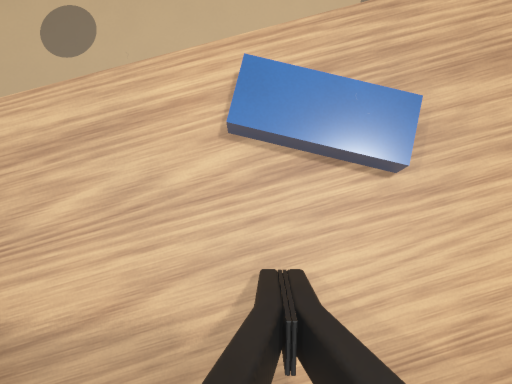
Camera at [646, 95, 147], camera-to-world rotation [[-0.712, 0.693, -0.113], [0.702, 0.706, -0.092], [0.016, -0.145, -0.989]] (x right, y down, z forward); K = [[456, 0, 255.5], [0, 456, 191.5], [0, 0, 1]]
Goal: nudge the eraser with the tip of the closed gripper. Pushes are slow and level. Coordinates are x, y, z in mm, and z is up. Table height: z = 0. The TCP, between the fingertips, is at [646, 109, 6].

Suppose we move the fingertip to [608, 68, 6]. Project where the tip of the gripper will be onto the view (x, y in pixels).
[273, 114]

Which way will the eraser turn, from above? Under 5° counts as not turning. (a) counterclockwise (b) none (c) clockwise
c

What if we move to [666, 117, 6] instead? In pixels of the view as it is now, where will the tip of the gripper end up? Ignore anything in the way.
[252, 360]

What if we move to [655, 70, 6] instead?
[171, 219]
